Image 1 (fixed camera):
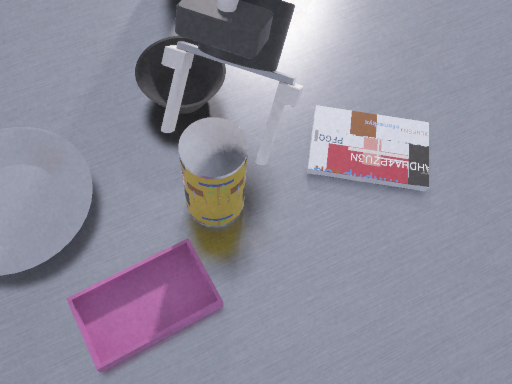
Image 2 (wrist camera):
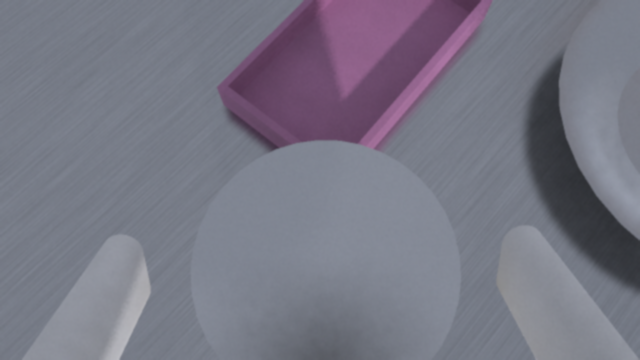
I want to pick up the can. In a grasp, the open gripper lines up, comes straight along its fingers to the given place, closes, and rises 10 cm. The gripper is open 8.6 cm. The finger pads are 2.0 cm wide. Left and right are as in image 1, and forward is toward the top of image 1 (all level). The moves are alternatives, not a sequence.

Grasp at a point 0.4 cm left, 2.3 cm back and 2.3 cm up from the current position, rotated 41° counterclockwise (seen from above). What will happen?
The fingers miss it, and close on air.

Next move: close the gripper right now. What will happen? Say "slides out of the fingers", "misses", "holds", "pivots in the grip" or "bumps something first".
holds

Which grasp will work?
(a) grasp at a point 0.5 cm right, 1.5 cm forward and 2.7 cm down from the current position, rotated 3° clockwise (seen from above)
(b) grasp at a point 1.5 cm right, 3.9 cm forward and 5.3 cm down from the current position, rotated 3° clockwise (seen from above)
(a)
